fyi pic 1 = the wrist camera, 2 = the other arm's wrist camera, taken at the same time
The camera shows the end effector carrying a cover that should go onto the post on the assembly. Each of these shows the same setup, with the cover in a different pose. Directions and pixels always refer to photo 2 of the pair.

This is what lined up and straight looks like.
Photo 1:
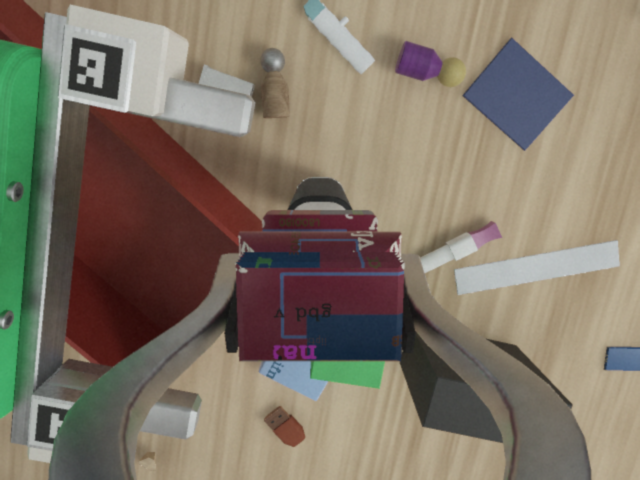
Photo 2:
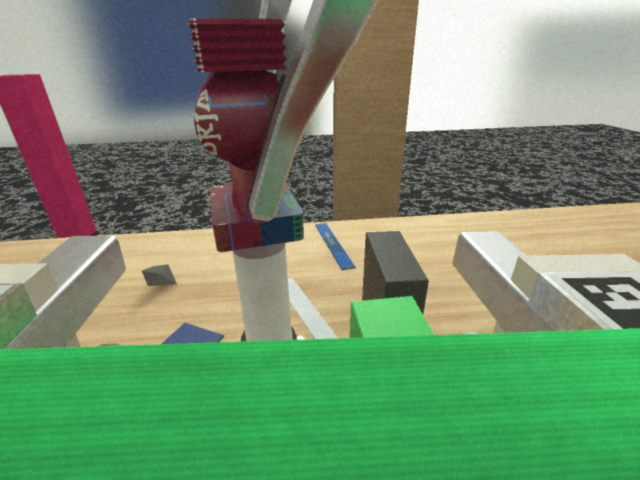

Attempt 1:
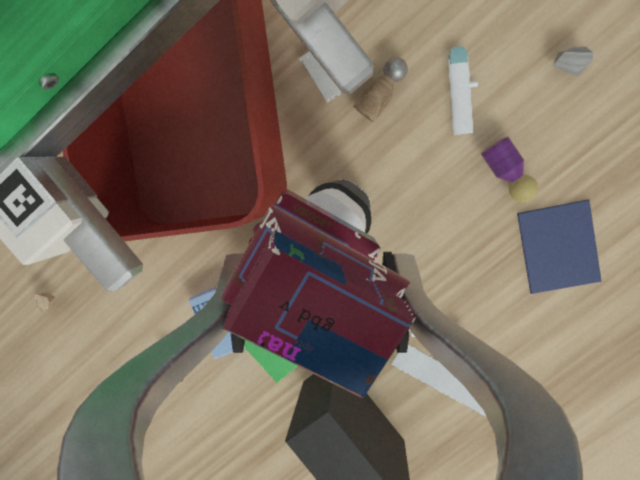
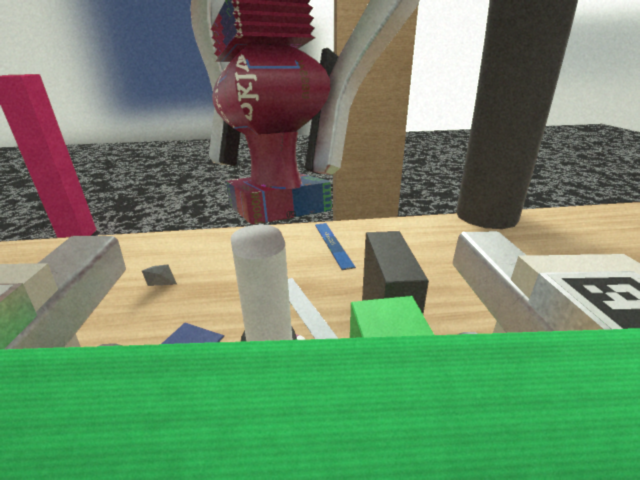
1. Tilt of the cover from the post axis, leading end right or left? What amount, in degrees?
right, 1 deg
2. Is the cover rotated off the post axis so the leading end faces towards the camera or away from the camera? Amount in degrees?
towards, 11 deg
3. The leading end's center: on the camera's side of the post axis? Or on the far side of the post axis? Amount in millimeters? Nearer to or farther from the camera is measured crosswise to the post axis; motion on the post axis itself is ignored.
far side, 0.7 mm
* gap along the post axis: 10.7 mm
